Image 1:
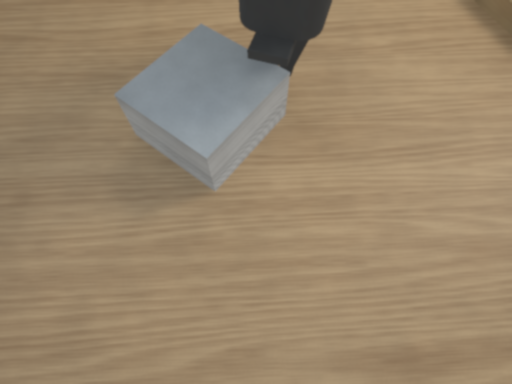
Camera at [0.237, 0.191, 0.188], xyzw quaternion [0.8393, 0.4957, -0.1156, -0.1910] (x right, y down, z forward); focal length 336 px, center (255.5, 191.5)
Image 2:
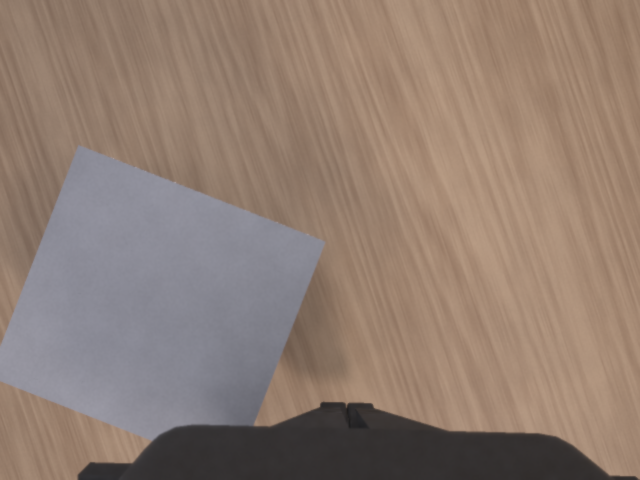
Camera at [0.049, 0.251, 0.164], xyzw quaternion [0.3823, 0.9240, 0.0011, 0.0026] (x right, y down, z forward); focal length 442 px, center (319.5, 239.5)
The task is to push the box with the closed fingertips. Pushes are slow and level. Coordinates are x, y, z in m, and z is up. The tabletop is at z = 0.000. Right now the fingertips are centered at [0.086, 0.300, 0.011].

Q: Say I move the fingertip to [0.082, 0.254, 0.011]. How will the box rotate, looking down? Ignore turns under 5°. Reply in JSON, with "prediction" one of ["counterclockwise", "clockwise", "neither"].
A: {"prediction": "counterclockwise"}

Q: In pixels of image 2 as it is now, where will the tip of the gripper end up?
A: [261, 311]

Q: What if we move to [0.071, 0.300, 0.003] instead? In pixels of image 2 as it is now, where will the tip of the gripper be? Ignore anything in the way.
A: [373, 375]

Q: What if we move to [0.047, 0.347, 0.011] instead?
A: [523, 429]

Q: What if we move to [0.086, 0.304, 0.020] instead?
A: [356, 432]
